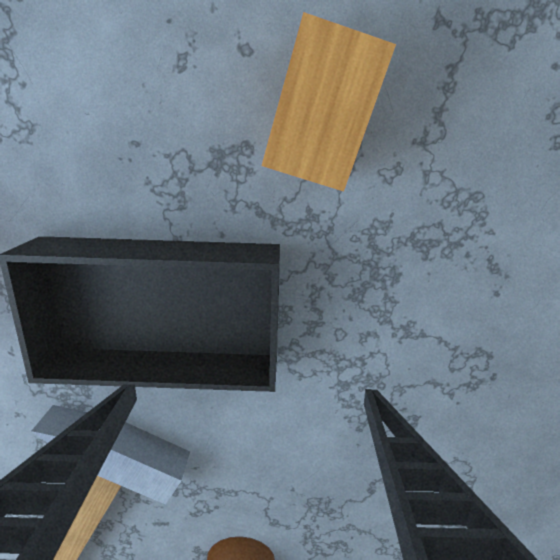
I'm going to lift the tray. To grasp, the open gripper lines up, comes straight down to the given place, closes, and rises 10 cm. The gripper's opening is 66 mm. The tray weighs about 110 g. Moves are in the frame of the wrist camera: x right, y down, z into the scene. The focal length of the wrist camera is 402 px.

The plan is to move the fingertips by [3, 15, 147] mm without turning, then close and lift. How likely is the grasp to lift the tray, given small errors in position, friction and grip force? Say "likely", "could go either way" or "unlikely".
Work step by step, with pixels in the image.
Open fingertips: [220, 352] and [321, 354]
Their height above the table: 35 mm
Way in: clear.
The fingers overlap it by 7 mm from their tips.
Width at the pads: 3 mm
Once gripped, the pads press on it head-on.
Weight: about 110 g
Center of mass: [158, 309], 81 mm horizontally from the middle of where it's gripped
The pads can hold that.
Answer: likely

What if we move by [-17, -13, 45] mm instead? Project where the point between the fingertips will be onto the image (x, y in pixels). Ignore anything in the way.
[215, 330]

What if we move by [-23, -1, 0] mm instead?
[168, 391]

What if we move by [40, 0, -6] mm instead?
[393, 400]

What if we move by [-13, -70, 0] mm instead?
[206, 153]

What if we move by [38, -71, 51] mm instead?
[349, 187]

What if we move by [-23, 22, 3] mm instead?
[172, 465]

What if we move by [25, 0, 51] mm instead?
[319, 359]

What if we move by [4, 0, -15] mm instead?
[259, 410]
